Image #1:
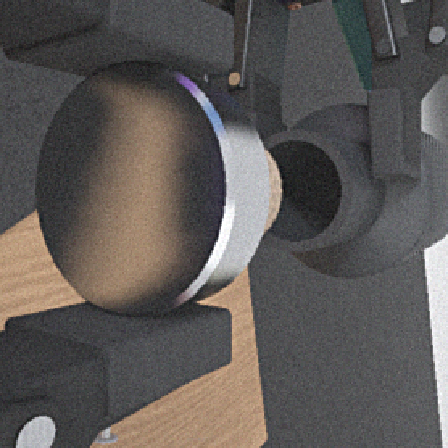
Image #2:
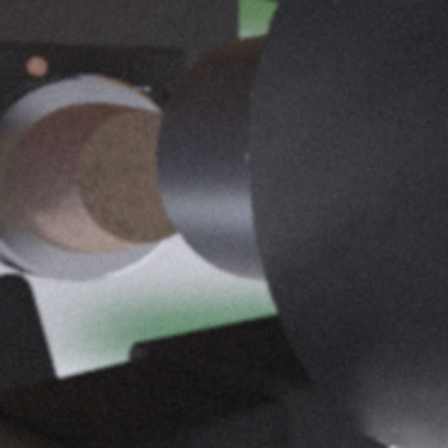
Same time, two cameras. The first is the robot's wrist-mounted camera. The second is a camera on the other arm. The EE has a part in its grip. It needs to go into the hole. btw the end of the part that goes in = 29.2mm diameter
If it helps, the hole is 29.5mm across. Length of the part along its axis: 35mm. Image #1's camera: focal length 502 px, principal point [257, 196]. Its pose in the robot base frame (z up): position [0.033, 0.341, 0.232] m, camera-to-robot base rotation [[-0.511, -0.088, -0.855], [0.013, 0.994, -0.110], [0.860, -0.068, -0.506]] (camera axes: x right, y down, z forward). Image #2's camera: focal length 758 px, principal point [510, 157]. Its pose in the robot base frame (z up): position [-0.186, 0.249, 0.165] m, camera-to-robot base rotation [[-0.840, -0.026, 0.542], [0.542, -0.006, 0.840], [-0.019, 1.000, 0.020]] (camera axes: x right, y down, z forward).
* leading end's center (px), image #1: [231, 190]
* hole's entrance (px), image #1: [293, 191]
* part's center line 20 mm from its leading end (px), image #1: [177, 190]
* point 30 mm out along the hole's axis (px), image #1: [240, 190]
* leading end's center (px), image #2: [148, 176]
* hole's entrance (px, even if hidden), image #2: [275, 157]
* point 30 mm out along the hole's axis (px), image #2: [172, 157]
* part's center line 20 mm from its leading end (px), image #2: [98, 177]
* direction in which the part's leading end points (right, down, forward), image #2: [0.78, -0.03, -0.62]
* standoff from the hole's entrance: 39.2 mm
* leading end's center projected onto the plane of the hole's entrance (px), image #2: [277, 180]
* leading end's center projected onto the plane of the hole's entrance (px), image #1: [303, 190]
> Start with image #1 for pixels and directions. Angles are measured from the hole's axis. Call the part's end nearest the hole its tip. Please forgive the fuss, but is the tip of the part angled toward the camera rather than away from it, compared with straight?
No
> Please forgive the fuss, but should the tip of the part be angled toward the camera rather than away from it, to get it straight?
Yes
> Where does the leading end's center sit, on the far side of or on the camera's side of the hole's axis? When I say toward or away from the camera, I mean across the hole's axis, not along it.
camera's side
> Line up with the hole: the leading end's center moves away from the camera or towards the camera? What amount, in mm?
3.4 mm away
